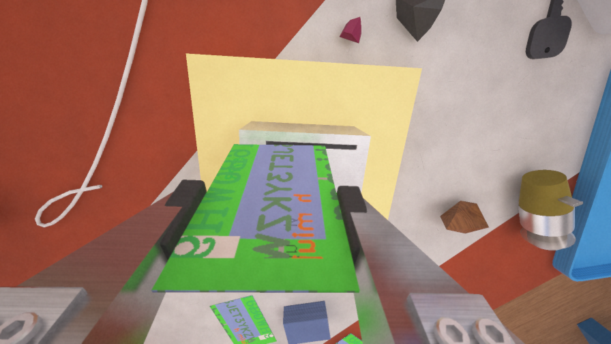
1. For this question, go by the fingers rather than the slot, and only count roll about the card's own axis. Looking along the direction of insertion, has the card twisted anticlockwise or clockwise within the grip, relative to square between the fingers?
anticlockwise

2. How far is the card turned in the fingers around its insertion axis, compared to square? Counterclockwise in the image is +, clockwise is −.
2°

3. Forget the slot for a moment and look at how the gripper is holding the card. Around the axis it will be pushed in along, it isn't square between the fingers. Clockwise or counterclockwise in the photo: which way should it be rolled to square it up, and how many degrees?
clockwise, 2 degrees

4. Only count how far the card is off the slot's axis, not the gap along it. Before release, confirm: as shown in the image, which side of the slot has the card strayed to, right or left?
Left

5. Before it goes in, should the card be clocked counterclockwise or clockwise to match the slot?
clockwise

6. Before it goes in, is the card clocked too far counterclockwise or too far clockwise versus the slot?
counterclockwise

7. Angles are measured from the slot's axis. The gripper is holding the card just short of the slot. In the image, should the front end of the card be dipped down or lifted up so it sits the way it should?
down

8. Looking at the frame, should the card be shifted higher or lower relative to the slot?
Lower

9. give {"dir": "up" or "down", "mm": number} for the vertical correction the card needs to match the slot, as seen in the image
{"dir": "down", "mm": 1.1}
